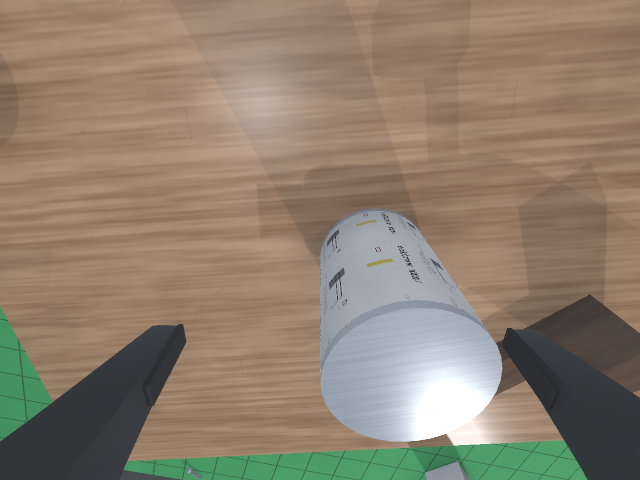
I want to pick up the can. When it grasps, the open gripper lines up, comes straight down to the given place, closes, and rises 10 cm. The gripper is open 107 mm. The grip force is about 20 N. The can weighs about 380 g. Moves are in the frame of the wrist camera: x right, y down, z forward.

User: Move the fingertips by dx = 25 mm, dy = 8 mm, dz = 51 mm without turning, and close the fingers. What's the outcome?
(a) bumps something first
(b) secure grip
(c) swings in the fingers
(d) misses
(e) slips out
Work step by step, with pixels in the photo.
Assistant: Open fingertips: (278, 320) and (498, 323)
Their height above the table: 80 mm
Way in: clear.
The fingers overlap it by 30 mm from their tips.
Width at the pads: 73 mm
Once gripped, the pads press on it about 5° from head-on.
Weight: about 380 g
Center of mass: (386, 303), 7 mm horizontally from the middle of where it's gripped
The pads can hold that.
Answer: b

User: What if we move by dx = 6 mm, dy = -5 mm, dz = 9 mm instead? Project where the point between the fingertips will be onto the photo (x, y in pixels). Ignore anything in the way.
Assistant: (358, 314)

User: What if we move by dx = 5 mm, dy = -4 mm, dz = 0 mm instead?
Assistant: (358, 323)

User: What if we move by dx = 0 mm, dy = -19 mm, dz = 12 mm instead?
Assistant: (342, 273)

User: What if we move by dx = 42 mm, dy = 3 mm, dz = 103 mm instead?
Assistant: (399, 294)

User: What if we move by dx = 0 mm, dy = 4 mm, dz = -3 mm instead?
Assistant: (345, 349)

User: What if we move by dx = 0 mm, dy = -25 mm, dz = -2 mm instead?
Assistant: (345, 259)

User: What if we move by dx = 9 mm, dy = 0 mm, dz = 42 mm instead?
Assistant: (358, 309)

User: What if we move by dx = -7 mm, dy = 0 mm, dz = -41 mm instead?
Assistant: (324, 386)
